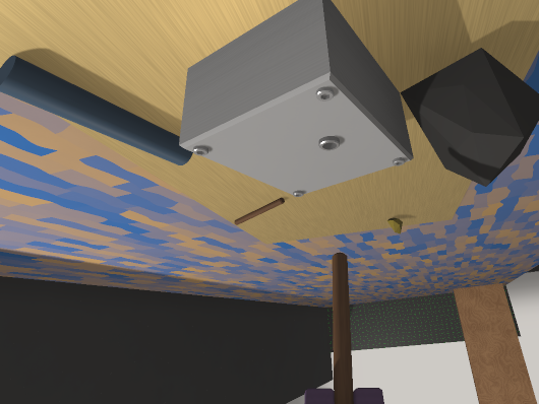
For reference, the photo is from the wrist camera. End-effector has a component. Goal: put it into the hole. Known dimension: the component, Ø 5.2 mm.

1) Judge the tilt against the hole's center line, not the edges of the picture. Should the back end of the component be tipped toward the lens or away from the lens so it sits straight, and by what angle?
Away from the lens, 15°

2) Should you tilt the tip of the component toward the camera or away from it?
toward

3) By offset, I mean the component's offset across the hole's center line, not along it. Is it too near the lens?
No

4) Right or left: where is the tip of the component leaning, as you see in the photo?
right
